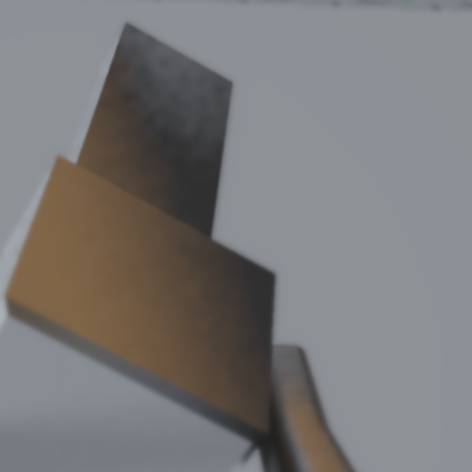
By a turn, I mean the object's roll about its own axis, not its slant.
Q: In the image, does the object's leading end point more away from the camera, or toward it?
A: away
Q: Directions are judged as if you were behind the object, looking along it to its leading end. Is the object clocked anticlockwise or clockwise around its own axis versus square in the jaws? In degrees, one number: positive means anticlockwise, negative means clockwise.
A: -28.2
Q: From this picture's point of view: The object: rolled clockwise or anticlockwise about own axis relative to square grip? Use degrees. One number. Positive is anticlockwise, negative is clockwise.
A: -28.2
